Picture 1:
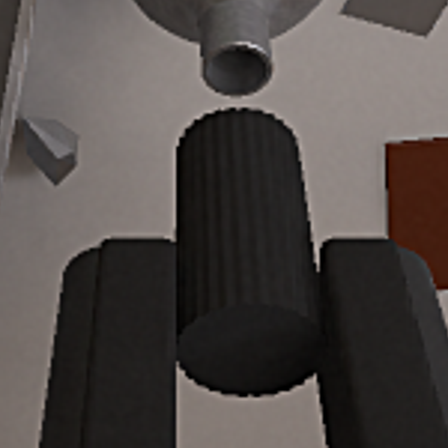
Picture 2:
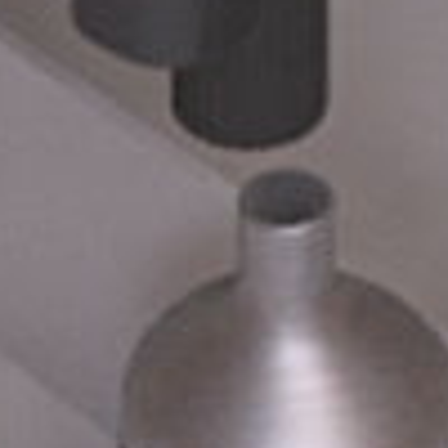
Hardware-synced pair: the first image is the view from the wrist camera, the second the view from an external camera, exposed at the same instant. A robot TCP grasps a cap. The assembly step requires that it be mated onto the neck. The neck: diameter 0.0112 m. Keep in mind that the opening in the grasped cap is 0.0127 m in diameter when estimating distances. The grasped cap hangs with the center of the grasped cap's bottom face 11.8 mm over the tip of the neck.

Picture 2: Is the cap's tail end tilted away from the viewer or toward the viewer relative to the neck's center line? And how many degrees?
1° toward
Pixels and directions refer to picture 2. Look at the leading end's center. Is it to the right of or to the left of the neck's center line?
Left
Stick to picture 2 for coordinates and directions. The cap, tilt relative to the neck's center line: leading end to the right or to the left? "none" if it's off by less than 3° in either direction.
none
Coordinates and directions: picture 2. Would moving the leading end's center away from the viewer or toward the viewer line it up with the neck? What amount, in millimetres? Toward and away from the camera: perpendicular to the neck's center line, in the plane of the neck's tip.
3.3 mm toward
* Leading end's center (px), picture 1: (237, 152)
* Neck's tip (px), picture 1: (237, 71)
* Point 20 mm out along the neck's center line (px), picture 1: (245, 172)
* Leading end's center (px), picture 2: (249, 100)
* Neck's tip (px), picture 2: (286, 198)
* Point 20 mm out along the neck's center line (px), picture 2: (283, 62)
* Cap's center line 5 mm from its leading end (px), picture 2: (249, 66)
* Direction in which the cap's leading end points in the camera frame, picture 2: [0.01, 0.75, 0.66]
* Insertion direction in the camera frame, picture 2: [0.02, 0.76, 0.65]
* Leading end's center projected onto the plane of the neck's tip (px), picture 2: (251, 180)
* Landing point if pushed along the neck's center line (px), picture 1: (233, 95)
